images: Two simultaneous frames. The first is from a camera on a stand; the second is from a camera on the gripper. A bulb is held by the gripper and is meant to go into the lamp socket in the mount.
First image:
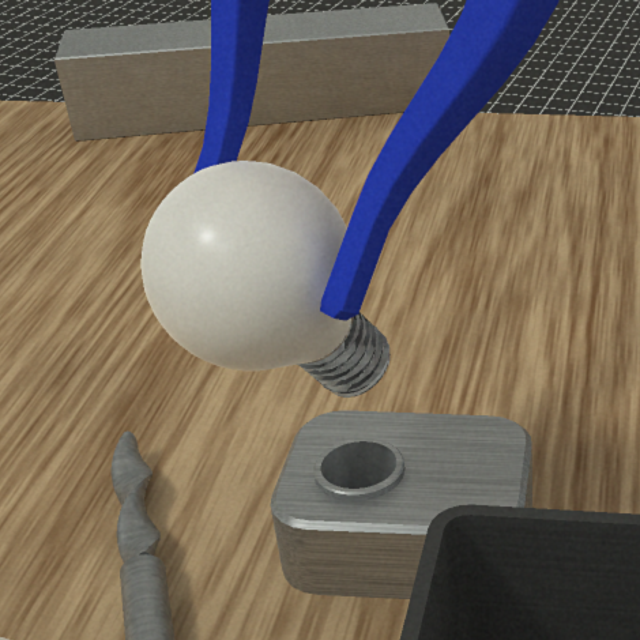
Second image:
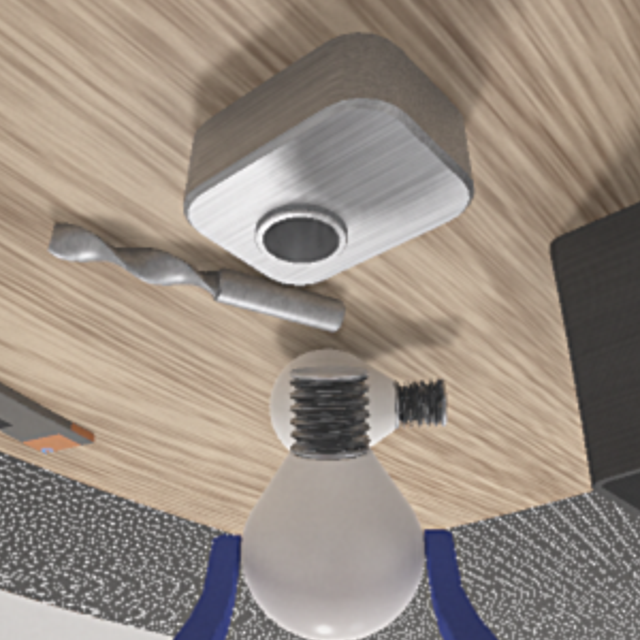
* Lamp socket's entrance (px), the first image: x=358, y=464
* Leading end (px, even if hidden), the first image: x=357, y=364
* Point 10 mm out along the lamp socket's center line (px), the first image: x=354, y=430
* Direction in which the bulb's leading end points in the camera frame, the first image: [0.39, 0.43, 0.82]
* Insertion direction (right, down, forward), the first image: [0.01, 0.81, 0.59]
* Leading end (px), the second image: x=329, y=370
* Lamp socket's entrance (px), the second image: x=301, y=241
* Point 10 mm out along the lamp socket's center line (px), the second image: x=300, y=278
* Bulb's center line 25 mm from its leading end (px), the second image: x=331, y=488
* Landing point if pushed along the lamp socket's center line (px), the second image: x=328, y=244
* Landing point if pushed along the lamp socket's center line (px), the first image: x=371, y=479
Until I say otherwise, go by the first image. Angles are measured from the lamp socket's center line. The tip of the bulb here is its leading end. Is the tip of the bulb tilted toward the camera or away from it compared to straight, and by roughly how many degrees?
Away from the camera, 22°
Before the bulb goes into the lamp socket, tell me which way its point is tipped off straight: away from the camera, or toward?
Away
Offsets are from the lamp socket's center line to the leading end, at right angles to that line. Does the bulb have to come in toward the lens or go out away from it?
out
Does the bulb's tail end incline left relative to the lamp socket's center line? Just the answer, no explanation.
Yes
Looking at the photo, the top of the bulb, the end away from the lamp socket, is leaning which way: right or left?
left
